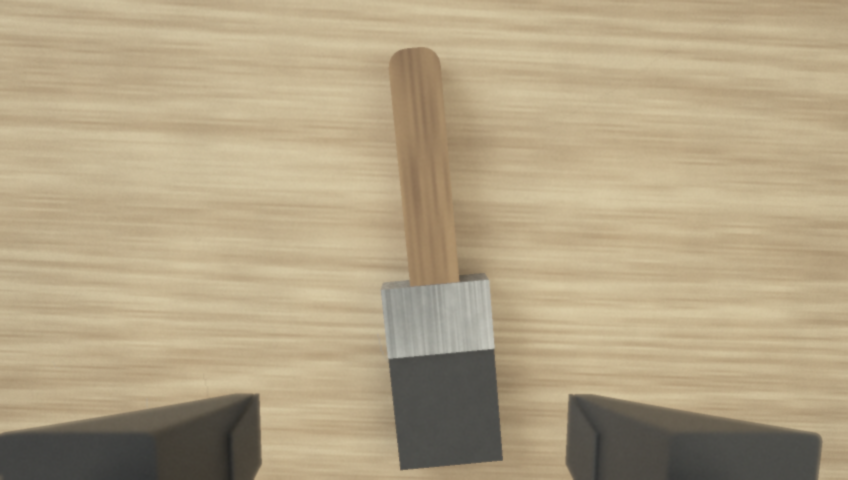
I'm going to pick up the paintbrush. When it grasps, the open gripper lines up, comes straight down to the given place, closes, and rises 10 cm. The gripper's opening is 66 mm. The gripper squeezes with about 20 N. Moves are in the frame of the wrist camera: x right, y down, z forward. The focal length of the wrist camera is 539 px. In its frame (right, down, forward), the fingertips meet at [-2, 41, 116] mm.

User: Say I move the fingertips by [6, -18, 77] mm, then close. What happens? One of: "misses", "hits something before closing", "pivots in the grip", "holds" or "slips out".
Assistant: misses

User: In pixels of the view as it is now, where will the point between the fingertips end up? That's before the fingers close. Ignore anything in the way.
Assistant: [435, 302]

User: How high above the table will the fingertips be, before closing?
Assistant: 15 mm

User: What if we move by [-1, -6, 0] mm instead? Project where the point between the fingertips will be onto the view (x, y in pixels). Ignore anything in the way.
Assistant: [410, 402]

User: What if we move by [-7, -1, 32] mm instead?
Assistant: [392, 384]

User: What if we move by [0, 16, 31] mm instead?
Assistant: [416, 448]

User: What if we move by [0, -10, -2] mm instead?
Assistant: [414, 384]

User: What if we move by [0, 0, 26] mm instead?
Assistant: [416, 394]

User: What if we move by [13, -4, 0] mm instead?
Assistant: [474, 408]

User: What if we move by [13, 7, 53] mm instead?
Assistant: [457, 392]
